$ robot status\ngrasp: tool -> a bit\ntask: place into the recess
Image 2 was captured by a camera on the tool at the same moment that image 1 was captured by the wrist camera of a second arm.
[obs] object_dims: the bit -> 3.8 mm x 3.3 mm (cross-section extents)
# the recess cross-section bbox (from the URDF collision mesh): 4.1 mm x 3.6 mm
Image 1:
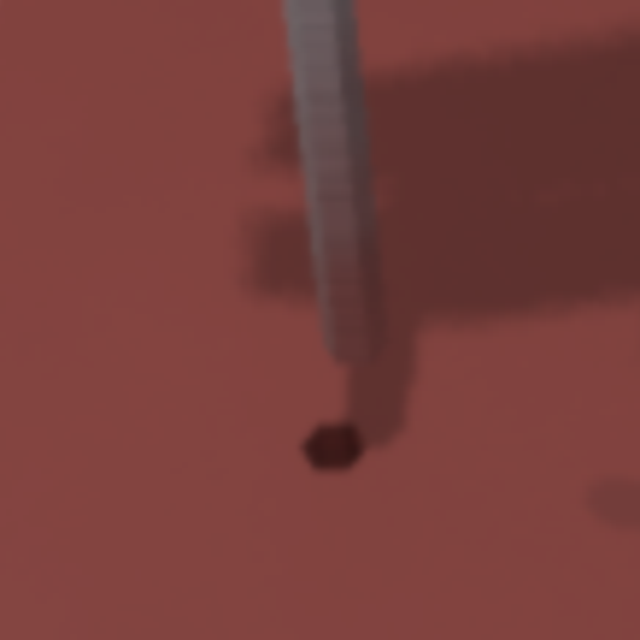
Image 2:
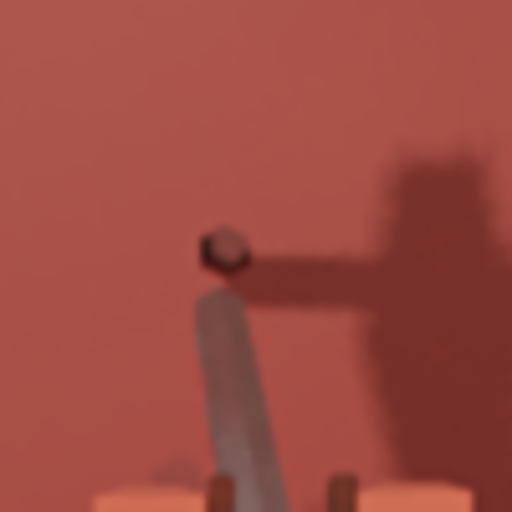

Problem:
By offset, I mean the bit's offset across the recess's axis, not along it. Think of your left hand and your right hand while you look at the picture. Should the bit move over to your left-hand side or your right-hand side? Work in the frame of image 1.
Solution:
It should move over to the left-hand side.

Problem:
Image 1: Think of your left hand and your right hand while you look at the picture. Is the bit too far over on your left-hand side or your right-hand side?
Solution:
It's too far over on the right-hand side.

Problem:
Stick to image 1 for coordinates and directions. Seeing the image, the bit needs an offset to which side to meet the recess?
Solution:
The left

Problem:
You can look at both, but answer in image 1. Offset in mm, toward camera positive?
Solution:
0.6 mm

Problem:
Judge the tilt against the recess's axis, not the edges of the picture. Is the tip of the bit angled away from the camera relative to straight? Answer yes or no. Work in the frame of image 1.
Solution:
no

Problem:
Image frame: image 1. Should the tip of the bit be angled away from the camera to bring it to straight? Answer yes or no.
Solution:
yes
